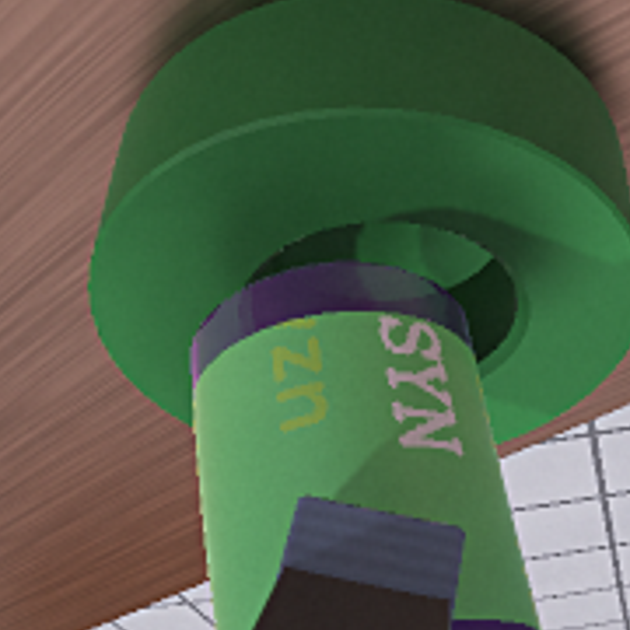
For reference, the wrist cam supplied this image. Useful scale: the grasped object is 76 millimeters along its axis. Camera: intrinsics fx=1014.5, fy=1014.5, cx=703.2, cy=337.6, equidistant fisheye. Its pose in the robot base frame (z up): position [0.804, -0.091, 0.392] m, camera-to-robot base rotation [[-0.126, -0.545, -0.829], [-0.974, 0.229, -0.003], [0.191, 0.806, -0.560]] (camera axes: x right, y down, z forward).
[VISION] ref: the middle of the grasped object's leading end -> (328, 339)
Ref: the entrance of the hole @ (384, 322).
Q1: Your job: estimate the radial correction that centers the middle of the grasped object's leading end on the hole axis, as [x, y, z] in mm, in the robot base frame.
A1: [-17.6, -2.1, 0.0]

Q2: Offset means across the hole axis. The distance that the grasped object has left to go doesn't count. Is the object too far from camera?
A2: No

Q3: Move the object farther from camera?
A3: Yes

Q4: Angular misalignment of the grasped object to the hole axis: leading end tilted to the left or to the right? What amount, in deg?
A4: 8° left

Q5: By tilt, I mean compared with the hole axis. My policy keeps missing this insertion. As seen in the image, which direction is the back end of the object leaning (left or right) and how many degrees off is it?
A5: Right, 8 degrees

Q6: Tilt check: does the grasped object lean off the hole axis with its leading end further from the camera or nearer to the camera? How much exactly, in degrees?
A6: 4° nearer

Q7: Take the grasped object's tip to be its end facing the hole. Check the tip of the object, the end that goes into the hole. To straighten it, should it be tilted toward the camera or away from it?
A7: Away from it

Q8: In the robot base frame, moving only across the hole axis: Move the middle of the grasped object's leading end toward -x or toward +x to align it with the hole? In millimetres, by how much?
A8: 17.6 mm -x

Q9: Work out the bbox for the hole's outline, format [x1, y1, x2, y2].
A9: [249, 231, 518, 396]

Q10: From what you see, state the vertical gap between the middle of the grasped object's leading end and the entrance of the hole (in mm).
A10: 14.7

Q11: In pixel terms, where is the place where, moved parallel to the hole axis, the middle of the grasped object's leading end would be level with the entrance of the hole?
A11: (331, 263)

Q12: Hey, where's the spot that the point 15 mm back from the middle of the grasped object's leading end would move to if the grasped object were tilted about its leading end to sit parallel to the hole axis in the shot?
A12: (327, 425)
